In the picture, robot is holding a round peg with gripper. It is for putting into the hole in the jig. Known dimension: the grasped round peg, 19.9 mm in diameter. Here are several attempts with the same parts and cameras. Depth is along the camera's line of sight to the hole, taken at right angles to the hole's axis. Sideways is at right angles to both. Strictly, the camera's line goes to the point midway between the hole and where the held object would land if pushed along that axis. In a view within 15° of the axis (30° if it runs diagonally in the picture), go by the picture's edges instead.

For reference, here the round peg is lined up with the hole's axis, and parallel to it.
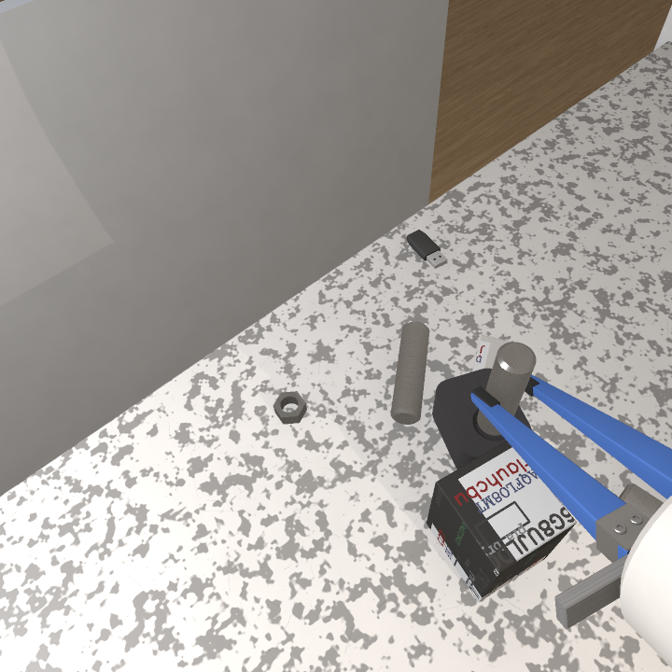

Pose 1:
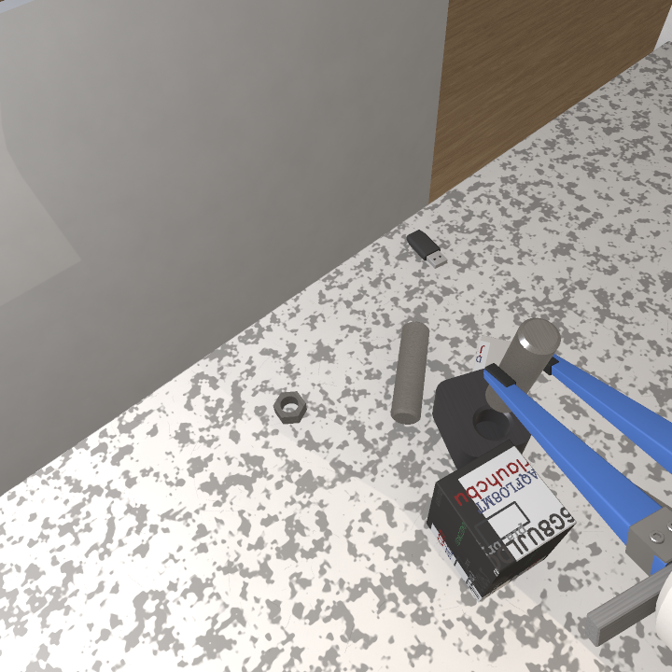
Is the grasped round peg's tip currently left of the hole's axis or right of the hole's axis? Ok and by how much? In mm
right, 0.2 mm

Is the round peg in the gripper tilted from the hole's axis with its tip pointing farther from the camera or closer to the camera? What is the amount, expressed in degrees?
farther, 4 degrees

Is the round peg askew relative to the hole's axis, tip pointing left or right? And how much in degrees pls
left, 5 degrees

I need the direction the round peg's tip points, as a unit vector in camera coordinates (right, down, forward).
[0.01, 0.49, 0.87]

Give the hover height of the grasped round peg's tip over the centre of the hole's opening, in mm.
30.1 mm

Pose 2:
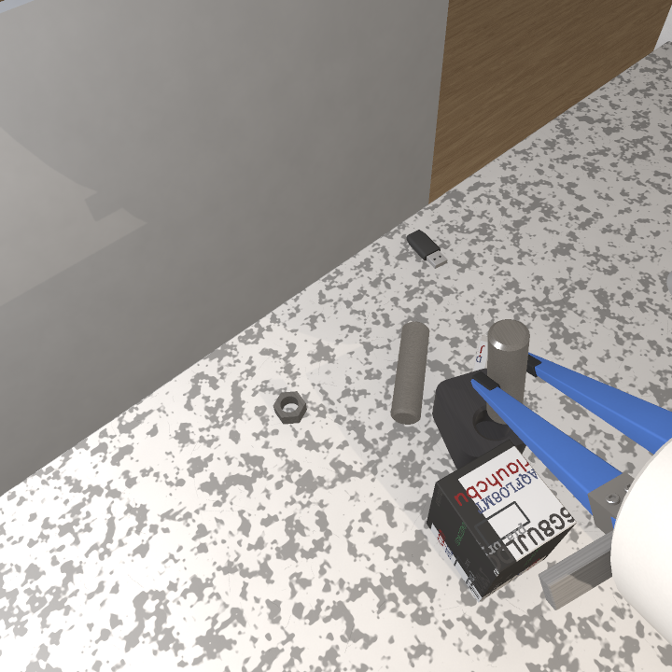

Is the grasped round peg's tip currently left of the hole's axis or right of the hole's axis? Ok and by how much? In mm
right, 3.7 mm

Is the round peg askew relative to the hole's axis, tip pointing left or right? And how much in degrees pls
right, 9 degrees

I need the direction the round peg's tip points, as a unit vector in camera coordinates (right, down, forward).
[0.19, 0.61, 0.77]

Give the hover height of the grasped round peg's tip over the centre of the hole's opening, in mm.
20.3 mm

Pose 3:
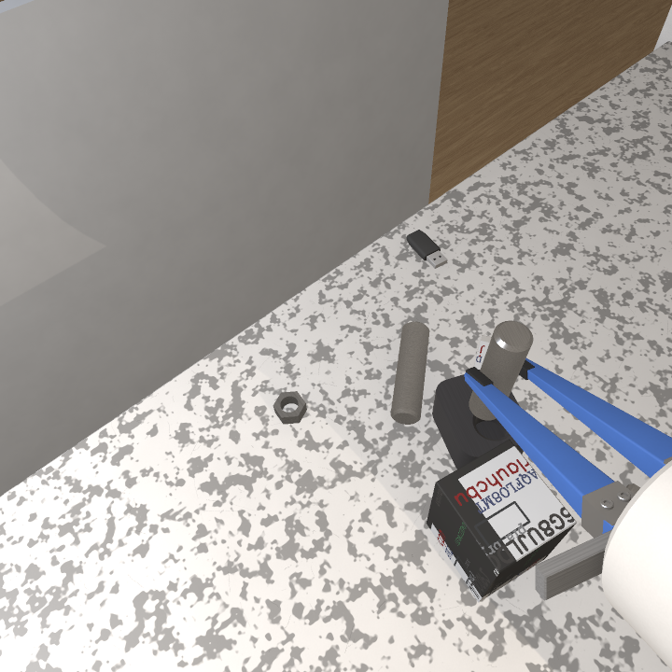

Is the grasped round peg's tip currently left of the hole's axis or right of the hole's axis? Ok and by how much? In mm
left, 7.4 mm

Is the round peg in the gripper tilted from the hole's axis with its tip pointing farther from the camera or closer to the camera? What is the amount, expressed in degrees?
closer, 2 degrees

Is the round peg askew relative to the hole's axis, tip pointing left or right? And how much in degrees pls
left, 2 degrees

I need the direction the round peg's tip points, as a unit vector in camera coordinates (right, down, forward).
[0.00, 0.60, 0.80]

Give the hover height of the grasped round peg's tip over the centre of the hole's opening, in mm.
10.8 mm

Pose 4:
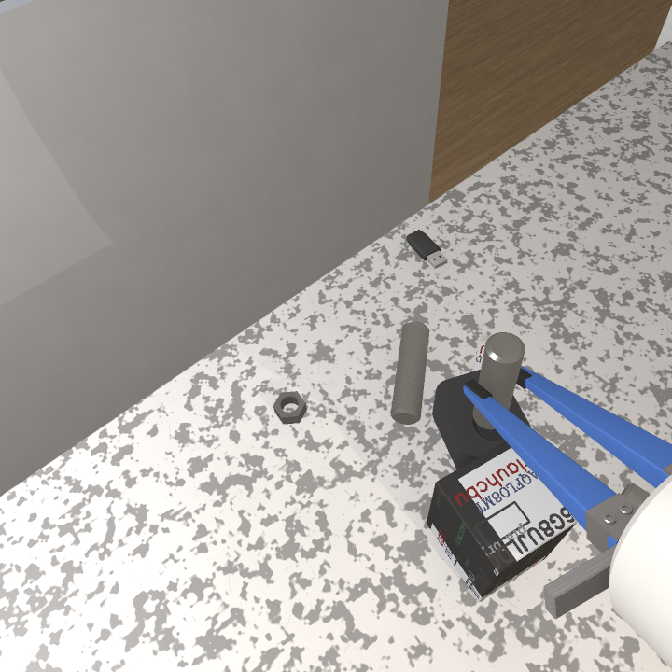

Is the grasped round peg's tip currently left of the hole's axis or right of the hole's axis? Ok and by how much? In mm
left, 3.3 mm

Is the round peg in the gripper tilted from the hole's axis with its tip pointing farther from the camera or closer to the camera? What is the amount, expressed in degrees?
0 degrees

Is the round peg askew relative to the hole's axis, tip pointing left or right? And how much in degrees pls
right, 3 degrees

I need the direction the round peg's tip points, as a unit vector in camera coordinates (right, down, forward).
[0.09, 0.60, 0.80]

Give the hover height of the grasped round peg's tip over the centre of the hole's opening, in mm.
4.0 mm

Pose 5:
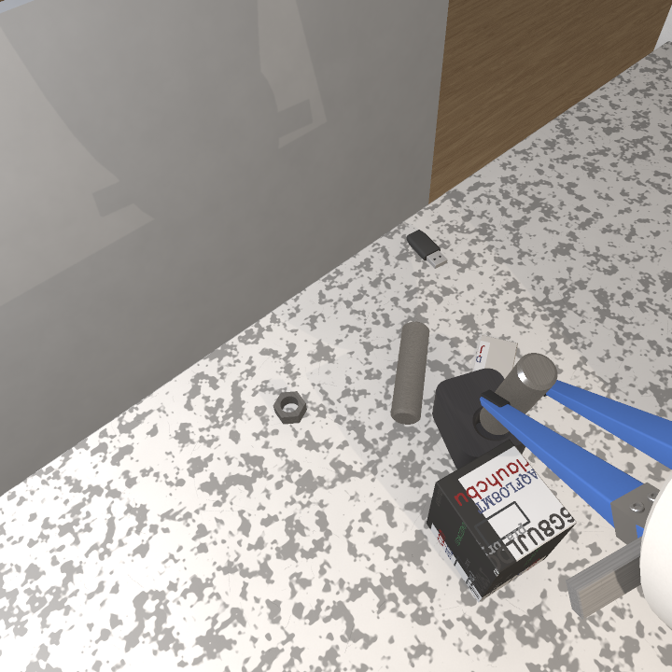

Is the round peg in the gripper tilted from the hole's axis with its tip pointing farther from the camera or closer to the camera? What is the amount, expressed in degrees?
farther, 5 degrees

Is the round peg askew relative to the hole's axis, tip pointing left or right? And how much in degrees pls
left, 8 degrees

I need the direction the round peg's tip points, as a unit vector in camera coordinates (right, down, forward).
[-0.04, 0.45, 0.89]

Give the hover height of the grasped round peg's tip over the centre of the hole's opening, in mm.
11.7 mm

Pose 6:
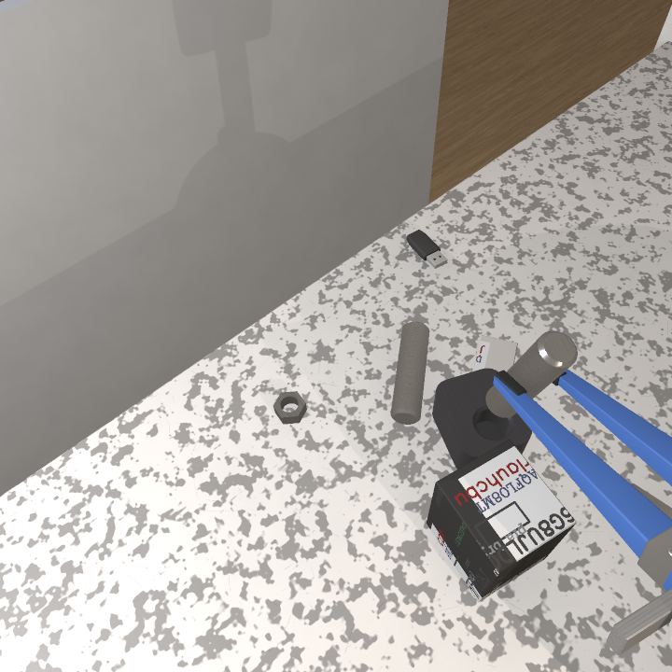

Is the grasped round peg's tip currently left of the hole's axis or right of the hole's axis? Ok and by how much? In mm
right, 0.4 mm

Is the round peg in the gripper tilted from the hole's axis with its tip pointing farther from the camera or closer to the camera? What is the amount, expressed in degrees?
farther, 3 degrees

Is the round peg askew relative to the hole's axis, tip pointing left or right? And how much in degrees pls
left, 13 degrees

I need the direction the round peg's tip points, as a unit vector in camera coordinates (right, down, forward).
[-0.13, 0.46, 0.88]

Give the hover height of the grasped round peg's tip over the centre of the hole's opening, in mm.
21.3 mm

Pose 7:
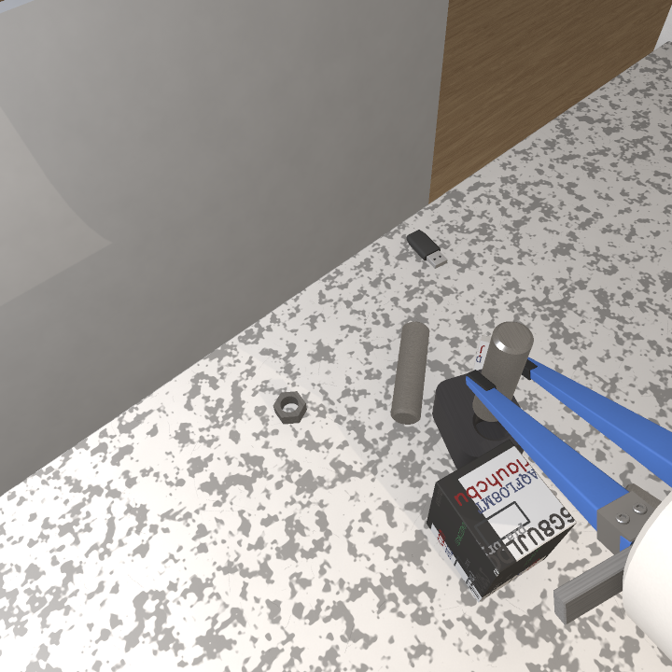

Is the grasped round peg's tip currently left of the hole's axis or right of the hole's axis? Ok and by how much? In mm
left, 4.8 mm

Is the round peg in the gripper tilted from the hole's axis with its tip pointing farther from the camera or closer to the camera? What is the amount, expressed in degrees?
0 degrees

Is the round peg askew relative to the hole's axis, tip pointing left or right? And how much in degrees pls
0 degrees

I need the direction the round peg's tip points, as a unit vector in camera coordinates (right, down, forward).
[0.05, 0.58, 0.82]

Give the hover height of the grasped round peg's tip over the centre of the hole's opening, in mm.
18.4 mm
